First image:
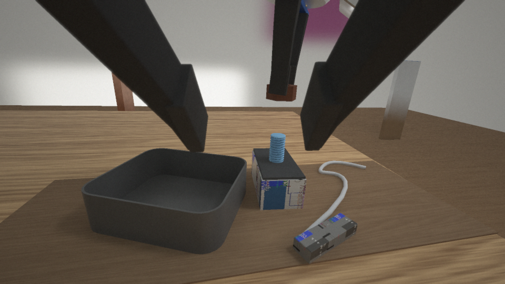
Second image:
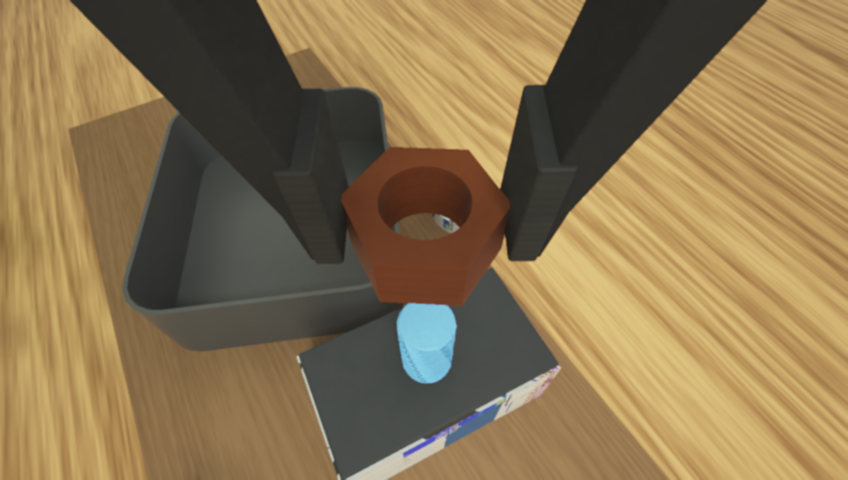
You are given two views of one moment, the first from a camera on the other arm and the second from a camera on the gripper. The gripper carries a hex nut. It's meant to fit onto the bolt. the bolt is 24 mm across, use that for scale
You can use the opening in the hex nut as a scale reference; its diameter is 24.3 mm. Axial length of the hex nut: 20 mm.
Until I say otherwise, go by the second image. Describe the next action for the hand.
It's lined up and straight, so slide it straight on.
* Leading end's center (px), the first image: [280, 99]
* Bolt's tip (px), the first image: [278, 134]
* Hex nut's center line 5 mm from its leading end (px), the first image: [281, 95]
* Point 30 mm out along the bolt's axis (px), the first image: [279, 115]
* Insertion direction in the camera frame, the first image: [-0.04, 0.94, 0.33]
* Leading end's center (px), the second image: [425, 245]
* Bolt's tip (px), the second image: [426, 322]
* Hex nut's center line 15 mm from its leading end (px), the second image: [425, 213]
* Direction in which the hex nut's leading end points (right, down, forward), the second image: [0.01, 0.56, 0.83]
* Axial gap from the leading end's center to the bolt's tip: 54.4 mm
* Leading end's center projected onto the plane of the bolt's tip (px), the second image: [426, 322]
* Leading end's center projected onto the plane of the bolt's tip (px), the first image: [278, 135]
